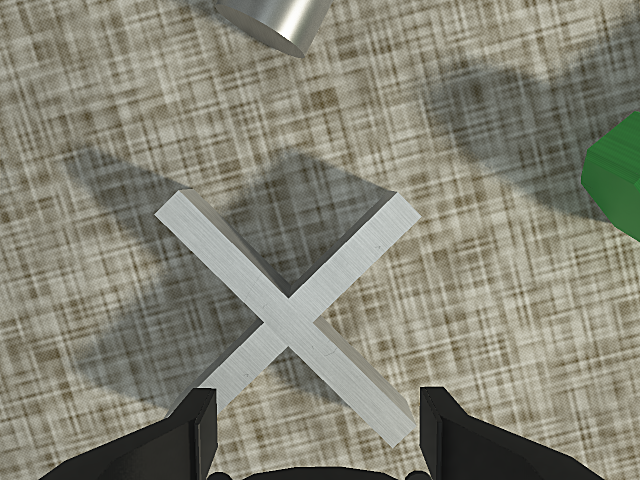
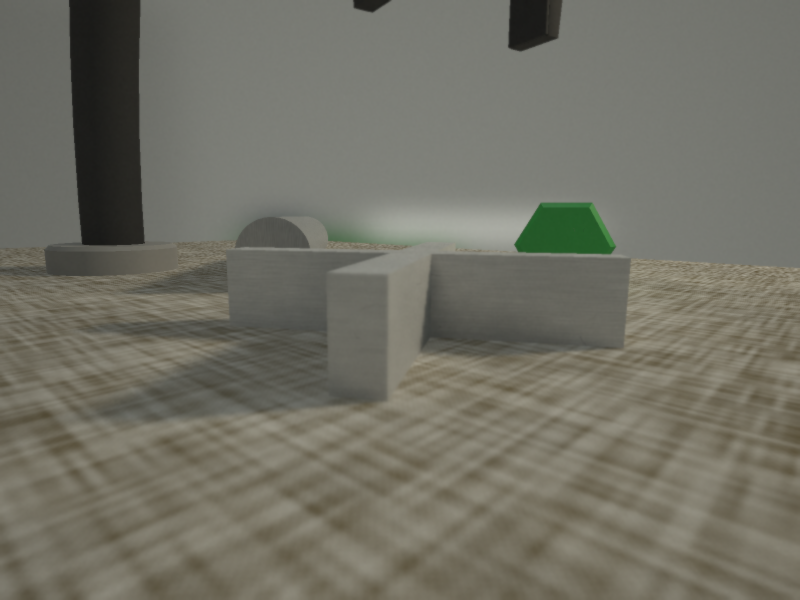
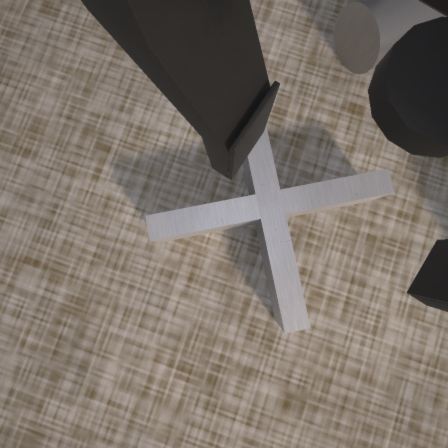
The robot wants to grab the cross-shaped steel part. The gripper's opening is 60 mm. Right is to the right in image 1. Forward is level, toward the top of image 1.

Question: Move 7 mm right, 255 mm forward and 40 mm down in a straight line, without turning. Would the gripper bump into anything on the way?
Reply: No.
